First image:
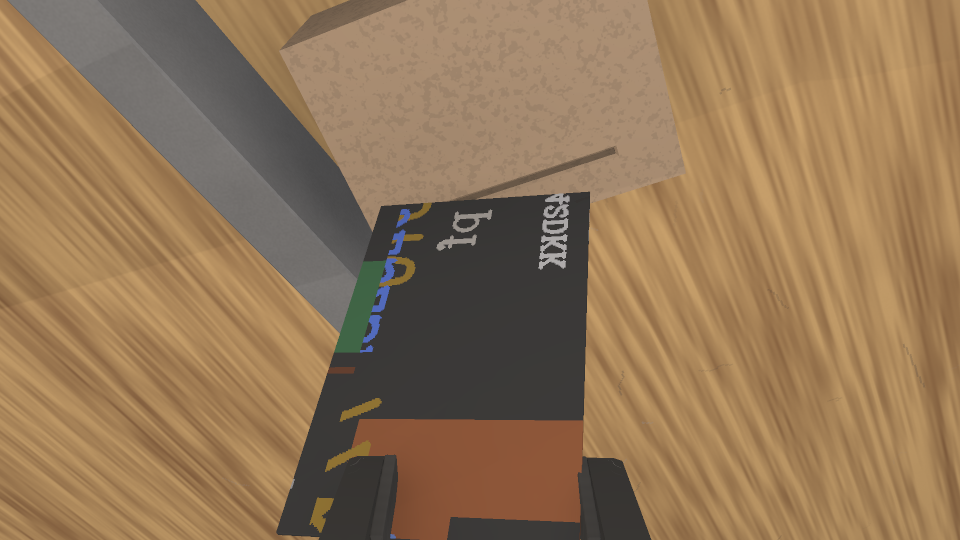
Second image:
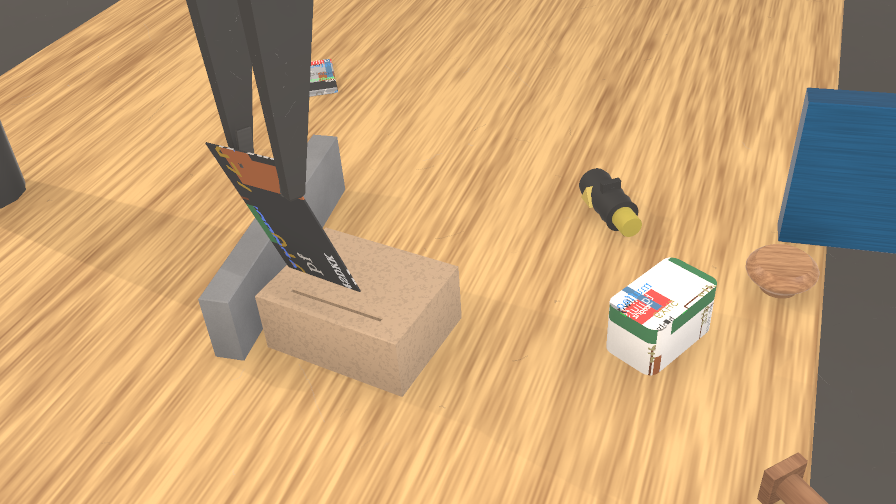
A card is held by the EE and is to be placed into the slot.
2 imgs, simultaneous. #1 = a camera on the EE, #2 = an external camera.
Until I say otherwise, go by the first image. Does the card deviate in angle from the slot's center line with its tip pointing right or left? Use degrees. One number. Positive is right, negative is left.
8

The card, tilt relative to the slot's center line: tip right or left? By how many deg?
8 deg right

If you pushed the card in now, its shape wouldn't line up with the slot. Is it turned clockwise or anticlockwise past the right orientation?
It's turned clockwise past it.

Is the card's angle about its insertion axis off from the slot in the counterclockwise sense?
No.

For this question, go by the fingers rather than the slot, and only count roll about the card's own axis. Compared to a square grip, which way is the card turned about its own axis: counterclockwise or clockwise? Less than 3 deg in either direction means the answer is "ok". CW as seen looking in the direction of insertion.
counterclockwise

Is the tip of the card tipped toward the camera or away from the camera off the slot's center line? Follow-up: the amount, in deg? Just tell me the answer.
15 deg toward

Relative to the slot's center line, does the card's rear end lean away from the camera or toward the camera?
away

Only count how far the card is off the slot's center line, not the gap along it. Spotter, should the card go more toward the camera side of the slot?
No

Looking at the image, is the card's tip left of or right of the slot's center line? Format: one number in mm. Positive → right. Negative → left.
-8.6

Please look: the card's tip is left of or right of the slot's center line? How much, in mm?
8.6 mm left

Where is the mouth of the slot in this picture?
(514, 184)

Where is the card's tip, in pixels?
(482, 199)

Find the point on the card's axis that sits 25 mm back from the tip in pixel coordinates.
(468, 273)

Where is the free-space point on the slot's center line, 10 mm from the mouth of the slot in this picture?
(516, 201)

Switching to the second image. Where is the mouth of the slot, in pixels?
(335, 304)

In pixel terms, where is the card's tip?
(323, 278)

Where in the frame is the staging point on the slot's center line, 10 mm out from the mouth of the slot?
(332, 289)

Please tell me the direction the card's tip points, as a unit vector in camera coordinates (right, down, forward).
[0.33, 0.68, 0.65]

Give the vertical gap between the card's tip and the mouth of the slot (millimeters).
11.0

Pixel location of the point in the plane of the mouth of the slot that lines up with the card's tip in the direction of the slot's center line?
(326, 295)

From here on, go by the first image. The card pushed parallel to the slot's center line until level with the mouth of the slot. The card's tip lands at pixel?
(482, 180)
